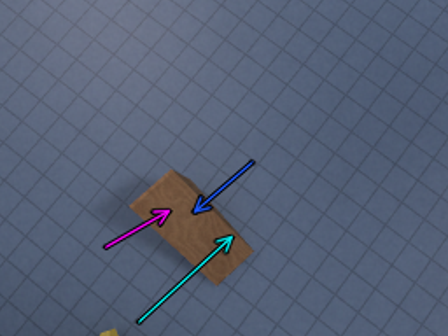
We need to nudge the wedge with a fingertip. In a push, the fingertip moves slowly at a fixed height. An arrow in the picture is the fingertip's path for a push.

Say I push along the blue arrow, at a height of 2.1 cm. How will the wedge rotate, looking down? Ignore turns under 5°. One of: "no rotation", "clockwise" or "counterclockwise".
no rotation
